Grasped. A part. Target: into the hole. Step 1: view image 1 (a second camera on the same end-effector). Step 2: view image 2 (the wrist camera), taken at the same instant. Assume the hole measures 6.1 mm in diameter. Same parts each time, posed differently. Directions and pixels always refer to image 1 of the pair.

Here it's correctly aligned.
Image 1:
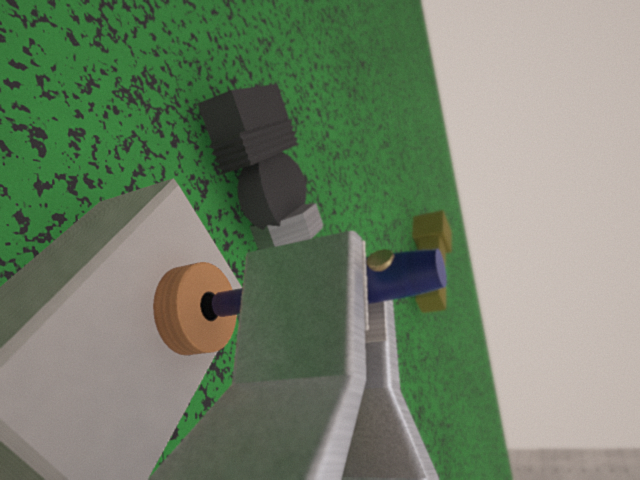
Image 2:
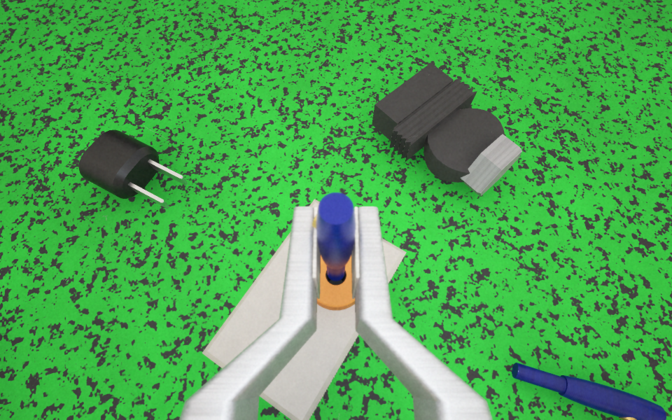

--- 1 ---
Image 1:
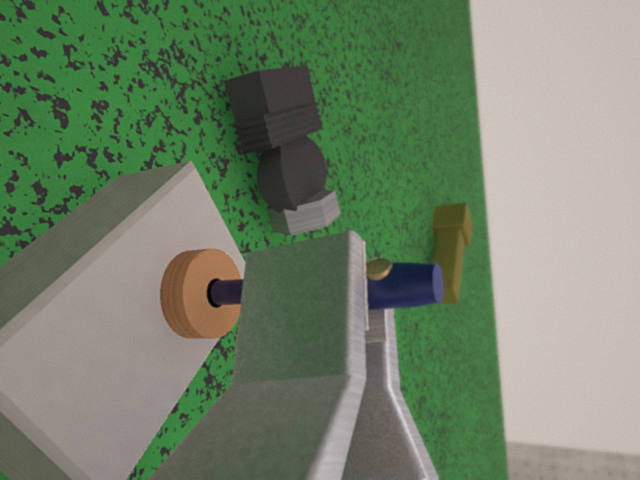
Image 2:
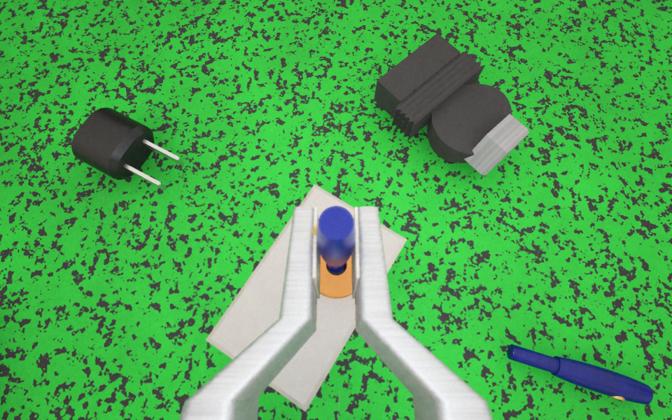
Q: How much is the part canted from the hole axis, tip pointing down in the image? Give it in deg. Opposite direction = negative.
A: 0

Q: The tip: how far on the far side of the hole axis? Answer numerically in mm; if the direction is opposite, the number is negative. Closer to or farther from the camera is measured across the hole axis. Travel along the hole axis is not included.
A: 0

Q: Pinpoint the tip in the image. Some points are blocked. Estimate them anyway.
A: [219, 292]

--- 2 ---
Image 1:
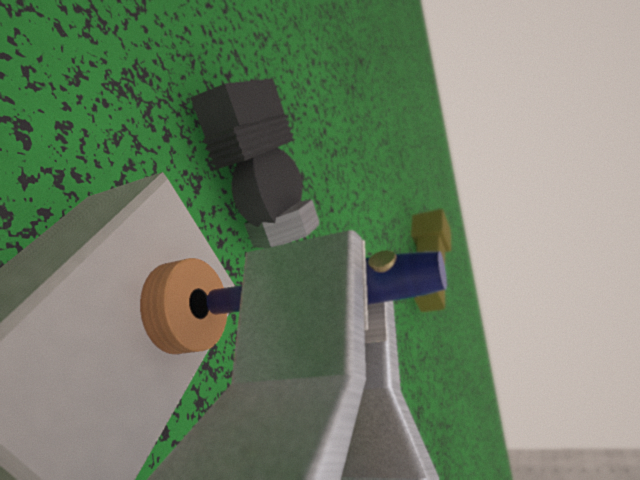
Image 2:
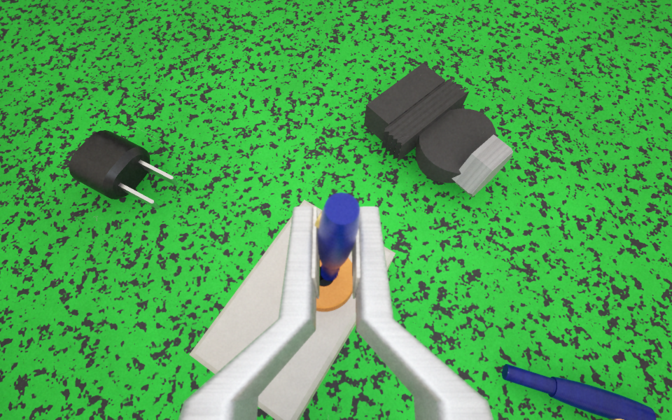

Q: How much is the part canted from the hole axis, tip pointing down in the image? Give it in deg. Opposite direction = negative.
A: -1

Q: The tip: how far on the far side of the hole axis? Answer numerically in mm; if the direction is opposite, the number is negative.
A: 2

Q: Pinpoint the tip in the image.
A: [214, 302]
